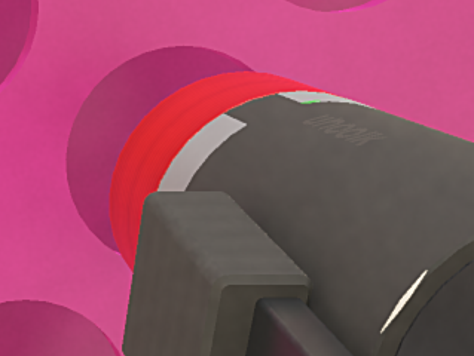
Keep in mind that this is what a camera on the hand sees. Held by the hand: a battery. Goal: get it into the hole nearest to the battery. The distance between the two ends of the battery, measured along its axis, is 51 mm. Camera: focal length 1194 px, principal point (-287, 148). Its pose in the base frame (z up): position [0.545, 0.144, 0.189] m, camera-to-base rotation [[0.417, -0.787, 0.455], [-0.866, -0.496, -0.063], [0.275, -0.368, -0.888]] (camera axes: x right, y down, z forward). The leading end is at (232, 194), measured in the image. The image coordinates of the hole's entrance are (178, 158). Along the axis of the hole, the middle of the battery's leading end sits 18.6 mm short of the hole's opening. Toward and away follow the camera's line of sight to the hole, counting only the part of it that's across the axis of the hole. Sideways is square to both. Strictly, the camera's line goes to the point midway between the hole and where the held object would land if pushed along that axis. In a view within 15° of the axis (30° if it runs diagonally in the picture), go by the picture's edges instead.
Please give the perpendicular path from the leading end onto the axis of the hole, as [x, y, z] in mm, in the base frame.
[1.4, -0.7, 1.0]
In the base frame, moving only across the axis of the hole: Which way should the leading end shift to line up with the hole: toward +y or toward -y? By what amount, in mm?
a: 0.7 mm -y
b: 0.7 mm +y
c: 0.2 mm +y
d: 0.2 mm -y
a
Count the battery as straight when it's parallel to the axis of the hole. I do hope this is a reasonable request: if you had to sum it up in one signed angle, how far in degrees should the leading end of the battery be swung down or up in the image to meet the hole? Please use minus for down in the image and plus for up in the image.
-4.9°
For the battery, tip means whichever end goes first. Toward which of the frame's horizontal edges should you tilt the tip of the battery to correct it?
Toward the bottom edge
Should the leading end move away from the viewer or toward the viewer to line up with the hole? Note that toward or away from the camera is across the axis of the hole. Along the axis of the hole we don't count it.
Away
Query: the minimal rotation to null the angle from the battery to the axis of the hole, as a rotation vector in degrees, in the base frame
[-2, 4, -1]
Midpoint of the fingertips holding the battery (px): (373, 274)
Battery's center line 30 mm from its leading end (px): (393, 291)
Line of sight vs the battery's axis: 27.6°
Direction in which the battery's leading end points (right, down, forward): [0.00, -0.22, 0.98]
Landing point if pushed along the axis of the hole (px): (165, 168)
